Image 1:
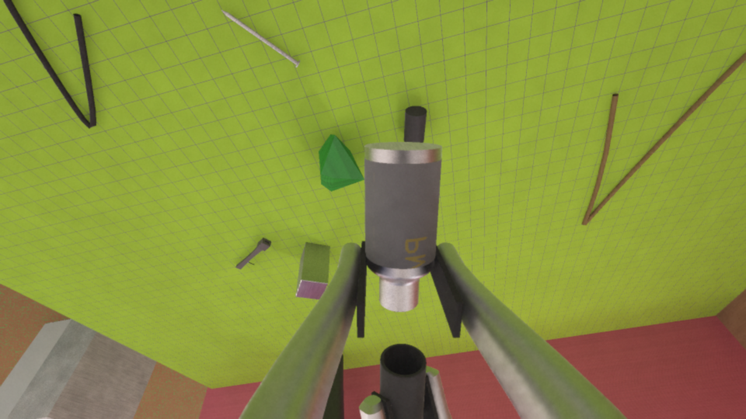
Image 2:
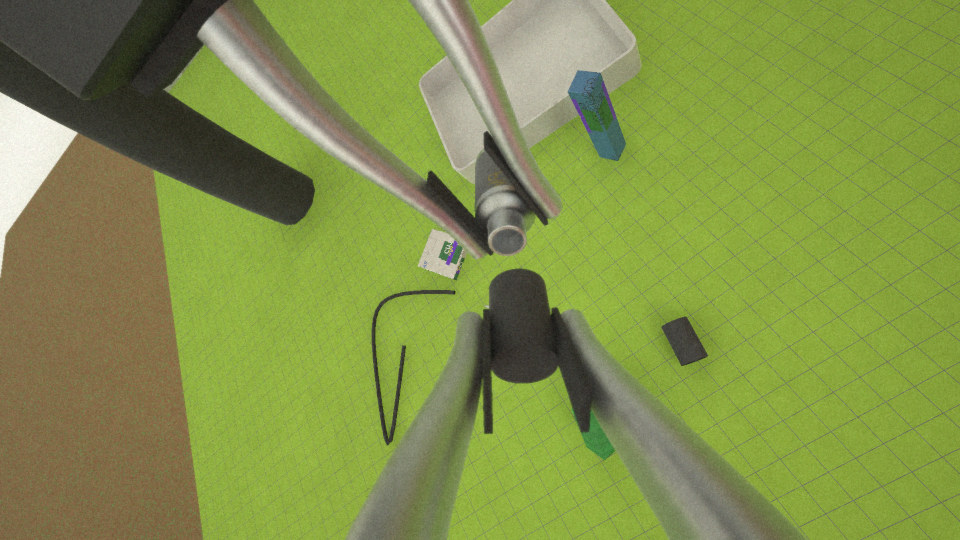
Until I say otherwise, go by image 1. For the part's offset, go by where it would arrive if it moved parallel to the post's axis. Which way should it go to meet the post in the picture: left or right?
Left

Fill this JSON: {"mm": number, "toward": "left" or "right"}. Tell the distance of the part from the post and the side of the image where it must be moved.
{"mm": 3, "toward": "left"}
